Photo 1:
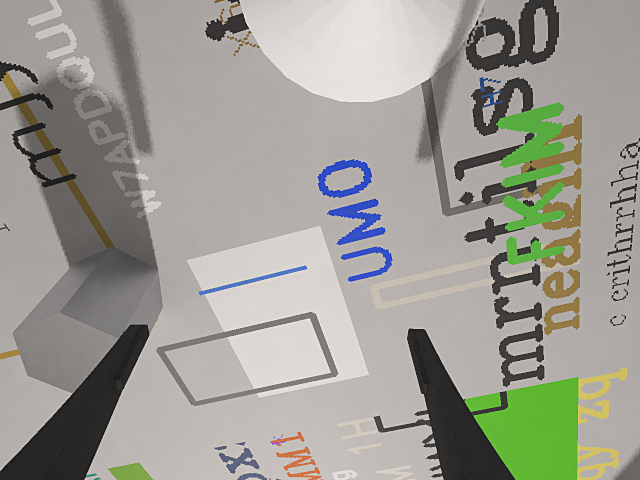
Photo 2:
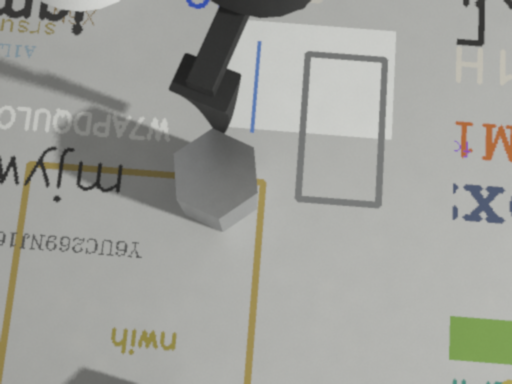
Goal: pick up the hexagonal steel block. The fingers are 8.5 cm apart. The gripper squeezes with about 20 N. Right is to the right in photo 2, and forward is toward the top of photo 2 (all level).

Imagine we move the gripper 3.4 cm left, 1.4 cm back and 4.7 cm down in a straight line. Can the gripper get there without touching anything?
No
